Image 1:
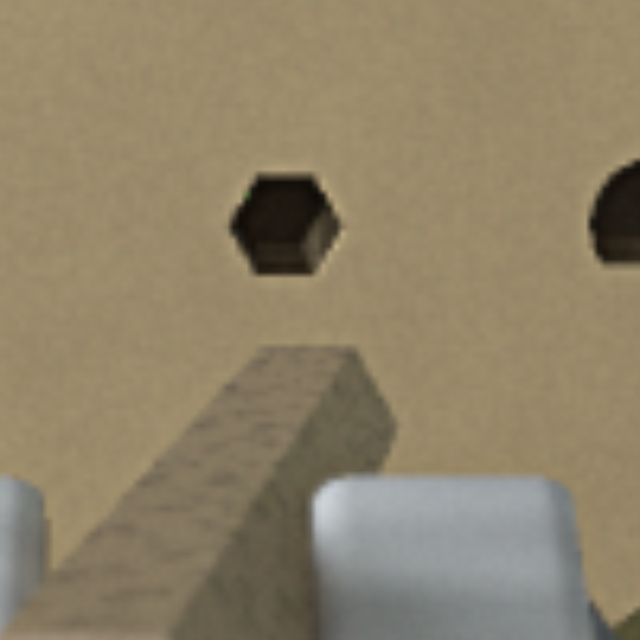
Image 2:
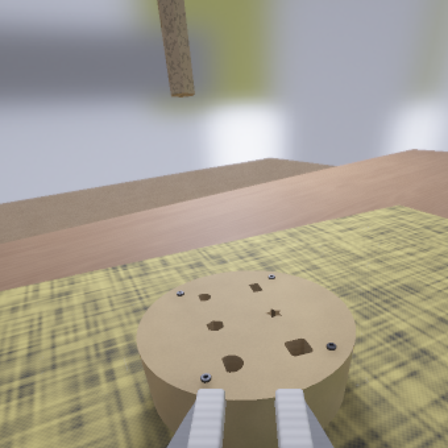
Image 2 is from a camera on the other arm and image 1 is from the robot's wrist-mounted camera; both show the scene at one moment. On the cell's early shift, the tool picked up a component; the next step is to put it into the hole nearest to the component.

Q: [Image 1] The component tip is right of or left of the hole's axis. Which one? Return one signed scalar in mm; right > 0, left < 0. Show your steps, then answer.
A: Tip at [308, 424], hole at [286, 226]
Gap along the axis ≈ 85.2 mm
Pushed straight in, it lands at [257, 251]
Its miss has a component of 29.5 px left
Scale that way ≈ 14.1 px/mm
Offset = 29.5 / 14.1 = 2.1 mm
So: -2.1
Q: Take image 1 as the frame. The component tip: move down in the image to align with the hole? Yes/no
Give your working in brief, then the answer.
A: Tip at [308, 424], hole at [286, 226]
Gap along the axis ≈ 85.2 mm
Pushed straight in, it lands at [257, 251]
Its miss has a component of 25.4 px down in the image
Scale that way ≈ 14.21 px/mm
Offset = 25.4 / 14.21 = 1.8 mm
So: No
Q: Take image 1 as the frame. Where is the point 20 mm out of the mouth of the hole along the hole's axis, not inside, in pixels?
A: [297, 250]
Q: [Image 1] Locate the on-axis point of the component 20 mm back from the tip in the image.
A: [260, 500]
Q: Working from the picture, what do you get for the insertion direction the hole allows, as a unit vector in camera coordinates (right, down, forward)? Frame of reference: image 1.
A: [0.00, 0.07, 1.00]
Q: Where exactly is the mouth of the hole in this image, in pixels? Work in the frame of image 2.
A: [215, 325]
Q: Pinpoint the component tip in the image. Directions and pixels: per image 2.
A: [182, 95]
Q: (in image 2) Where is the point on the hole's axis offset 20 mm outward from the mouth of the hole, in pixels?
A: [210, 286]
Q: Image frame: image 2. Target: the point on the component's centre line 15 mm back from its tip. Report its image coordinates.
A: [174, 30]
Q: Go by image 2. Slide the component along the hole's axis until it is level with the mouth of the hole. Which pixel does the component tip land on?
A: [210, 323]
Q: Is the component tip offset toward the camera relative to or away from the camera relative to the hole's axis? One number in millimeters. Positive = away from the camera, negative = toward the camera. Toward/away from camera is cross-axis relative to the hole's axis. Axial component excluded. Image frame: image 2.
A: +1.8
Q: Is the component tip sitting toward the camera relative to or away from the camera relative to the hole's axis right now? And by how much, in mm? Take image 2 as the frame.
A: 1.8 mm away
